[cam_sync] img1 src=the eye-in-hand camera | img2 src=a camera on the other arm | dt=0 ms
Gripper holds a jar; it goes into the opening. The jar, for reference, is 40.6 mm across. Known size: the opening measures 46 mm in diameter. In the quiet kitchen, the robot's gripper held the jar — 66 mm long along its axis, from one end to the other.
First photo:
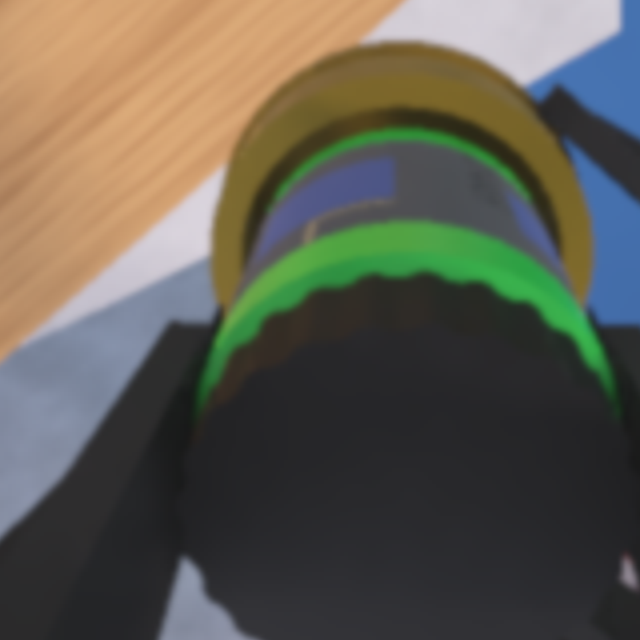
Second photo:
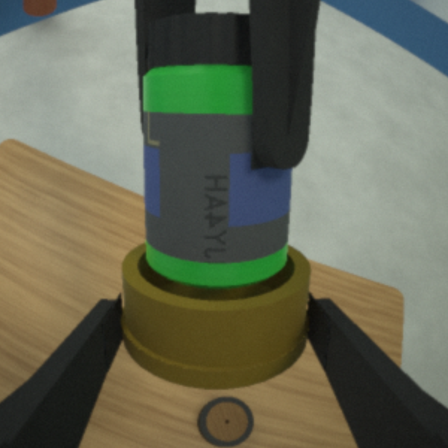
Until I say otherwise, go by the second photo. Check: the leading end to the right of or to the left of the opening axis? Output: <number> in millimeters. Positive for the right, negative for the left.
0.0
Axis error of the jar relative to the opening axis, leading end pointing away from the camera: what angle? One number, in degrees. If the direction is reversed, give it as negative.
0
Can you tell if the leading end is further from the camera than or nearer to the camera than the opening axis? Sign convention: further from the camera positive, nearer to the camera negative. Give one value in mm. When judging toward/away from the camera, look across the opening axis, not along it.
0.0
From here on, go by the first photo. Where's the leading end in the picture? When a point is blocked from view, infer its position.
[401, 264]
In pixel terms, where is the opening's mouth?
[401, 262]
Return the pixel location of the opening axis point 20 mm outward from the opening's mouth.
[403, 317]
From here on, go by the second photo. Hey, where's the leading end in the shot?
[216, 259]
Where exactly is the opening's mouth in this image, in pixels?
[216, 262]
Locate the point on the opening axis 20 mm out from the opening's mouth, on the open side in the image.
[217, 196]
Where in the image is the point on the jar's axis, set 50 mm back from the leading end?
[219, 85]
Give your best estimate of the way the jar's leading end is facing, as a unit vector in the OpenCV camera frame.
[-0.01, 0.99, 0.12]
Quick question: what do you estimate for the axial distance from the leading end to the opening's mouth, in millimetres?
0.7 mm
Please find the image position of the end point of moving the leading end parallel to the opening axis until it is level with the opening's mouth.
[216, 262]
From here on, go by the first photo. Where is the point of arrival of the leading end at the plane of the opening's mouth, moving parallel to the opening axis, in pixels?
[401, 262]
